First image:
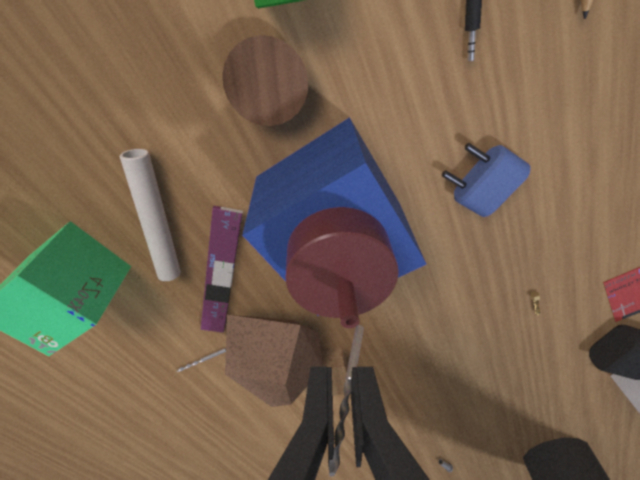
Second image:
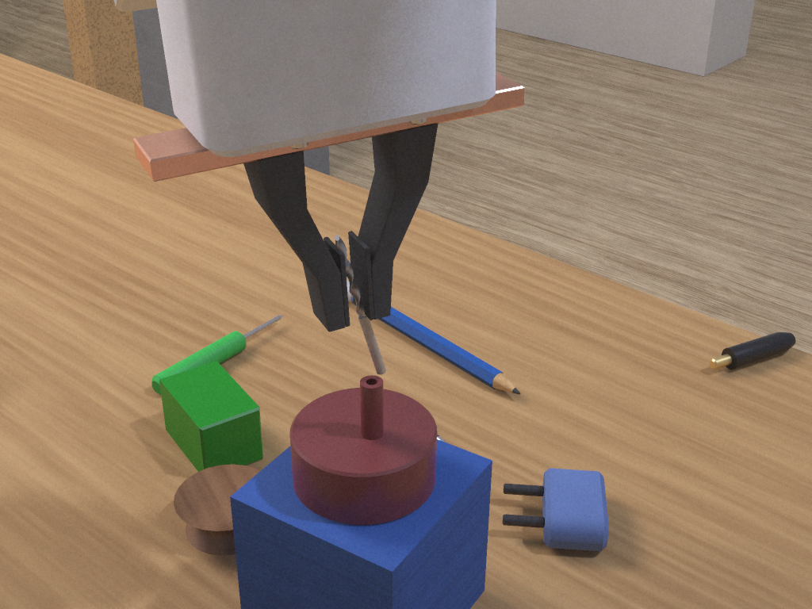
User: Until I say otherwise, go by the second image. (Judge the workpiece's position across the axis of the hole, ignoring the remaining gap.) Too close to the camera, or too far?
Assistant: Too far.
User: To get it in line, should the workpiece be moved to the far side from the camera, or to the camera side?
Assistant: To the camera side, 1.4 mm.
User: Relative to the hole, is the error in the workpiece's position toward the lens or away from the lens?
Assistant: Away from the lens
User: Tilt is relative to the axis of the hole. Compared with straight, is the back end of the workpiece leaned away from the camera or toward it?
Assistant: Toward the camera
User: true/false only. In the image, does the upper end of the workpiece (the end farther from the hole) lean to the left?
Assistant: true
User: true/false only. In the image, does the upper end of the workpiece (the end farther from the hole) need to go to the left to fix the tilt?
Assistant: false
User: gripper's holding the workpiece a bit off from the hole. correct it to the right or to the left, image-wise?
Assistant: to the left
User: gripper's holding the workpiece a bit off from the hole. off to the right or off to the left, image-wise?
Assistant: to the right
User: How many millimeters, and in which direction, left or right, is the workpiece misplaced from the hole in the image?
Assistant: 3.2 mm, right
